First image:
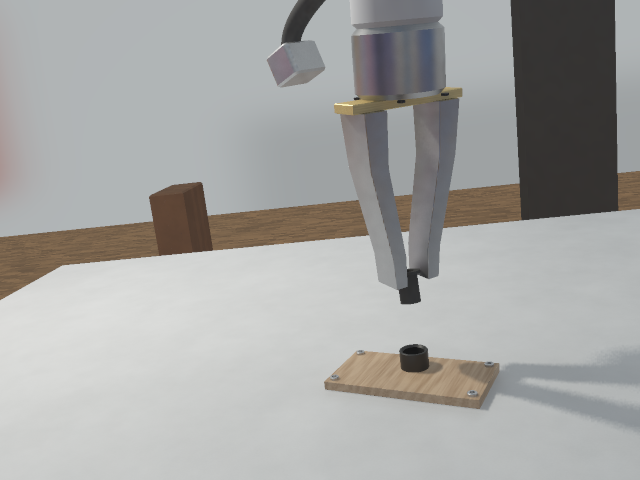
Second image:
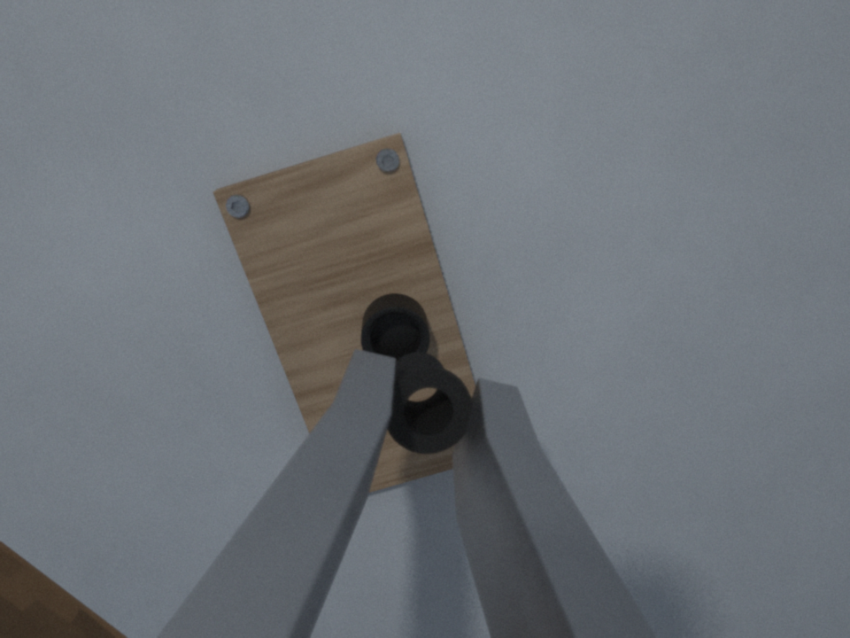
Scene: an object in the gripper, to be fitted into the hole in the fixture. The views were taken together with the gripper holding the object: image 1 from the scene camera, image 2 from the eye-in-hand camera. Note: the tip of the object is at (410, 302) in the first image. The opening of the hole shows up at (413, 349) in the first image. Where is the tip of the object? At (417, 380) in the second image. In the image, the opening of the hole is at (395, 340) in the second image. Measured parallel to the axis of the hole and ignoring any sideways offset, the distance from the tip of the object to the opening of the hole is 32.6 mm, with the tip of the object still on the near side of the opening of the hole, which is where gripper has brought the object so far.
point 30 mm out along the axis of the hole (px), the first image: (409, 308)
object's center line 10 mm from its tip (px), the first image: (408, 288)
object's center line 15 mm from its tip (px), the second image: (424, 401)
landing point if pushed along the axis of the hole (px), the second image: (412, 331)
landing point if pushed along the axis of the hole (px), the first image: (414, 346)
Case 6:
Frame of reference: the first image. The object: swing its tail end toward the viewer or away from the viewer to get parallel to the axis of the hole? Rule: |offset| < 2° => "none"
toward
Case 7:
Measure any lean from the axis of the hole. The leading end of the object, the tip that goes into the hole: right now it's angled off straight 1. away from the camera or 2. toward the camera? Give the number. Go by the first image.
2
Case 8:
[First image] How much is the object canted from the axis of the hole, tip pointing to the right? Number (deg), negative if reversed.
3
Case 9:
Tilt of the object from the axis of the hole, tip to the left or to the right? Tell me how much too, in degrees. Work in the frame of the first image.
right, 3°
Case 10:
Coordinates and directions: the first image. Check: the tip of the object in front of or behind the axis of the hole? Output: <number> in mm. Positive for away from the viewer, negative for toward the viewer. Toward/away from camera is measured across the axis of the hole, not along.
5.4
